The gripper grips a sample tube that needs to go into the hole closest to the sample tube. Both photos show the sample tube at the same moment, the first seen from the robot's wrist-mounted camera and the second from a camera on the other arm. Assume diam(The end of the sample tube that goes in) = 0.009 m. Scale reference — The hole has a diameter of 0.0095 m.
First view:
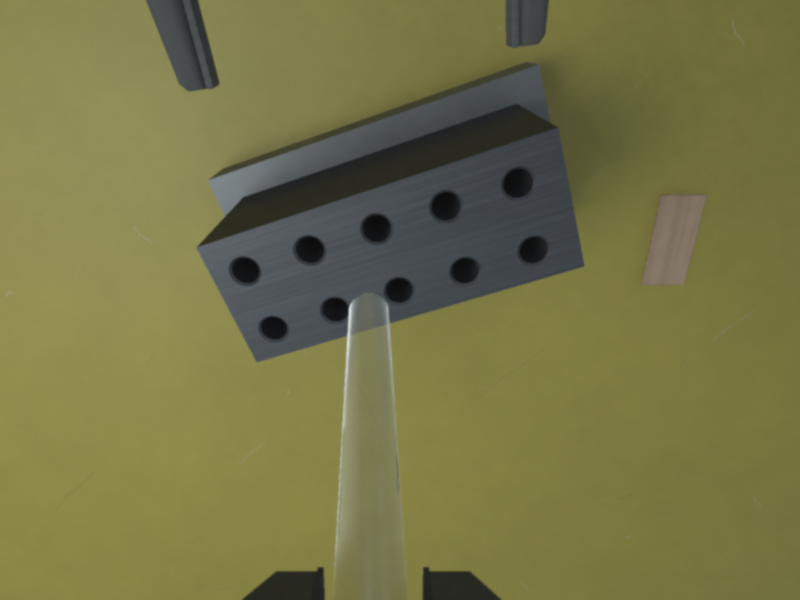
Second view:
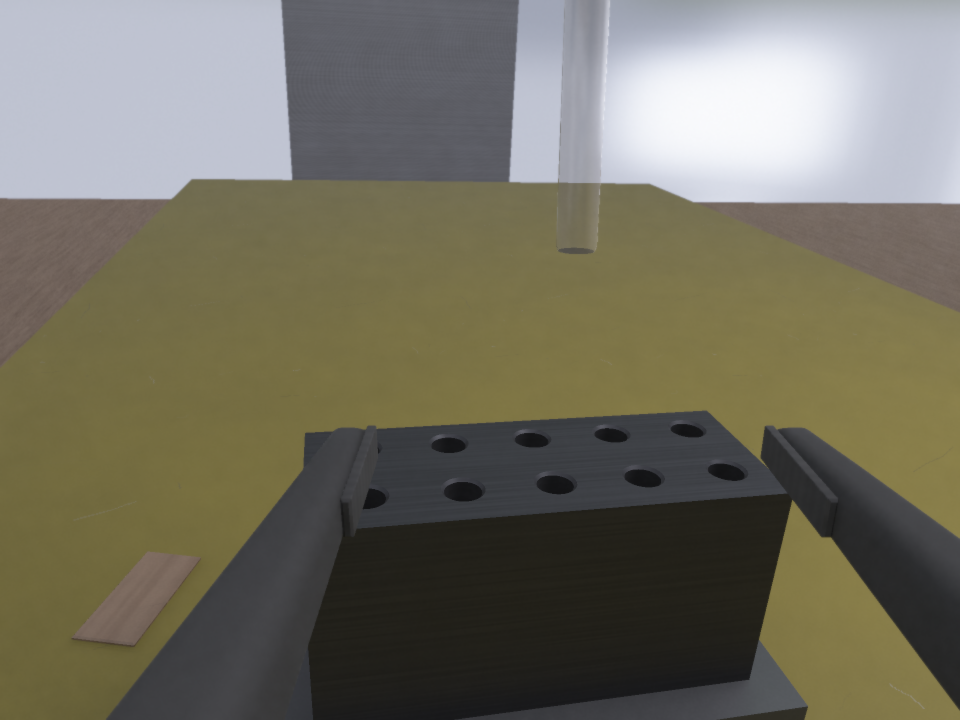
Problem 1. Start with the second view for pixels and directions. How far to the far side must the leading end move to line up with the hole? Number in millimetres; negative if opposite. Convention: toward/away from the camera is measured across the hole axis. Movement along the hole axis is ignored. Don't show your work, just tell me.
+1
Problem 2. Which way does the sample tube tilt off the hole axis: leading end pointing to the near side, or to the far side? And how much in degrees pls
3 degrees to the near side
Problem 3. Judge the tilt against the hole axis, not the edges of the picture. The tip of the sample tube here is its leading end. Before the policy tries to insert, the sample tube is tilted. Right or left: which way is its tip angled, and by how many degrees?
Right, 3 degrees
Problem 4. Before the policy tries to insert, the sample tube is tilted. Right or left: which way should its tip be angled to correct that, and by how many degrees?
Left, 3 degrees
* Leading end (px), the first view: x=368, y=308
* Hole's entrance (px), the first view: x=376, y=229
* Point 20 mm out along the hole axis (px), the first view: x=374, y=251
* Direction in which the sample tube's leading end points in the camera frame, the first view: [-0.04, -0.50, 0.86]
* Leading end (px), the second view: x=576, y=250
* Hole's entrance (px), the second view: x=555, y=482
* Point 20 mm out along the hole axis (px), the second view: x=561, y=411
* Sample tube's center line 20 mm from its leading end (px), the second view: x=580, y=156
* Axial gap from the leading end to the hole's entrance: 60 mm
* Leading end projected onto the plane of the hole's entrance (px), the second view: x=555, y=484
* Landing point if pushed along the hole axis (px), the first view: x=376, y=225
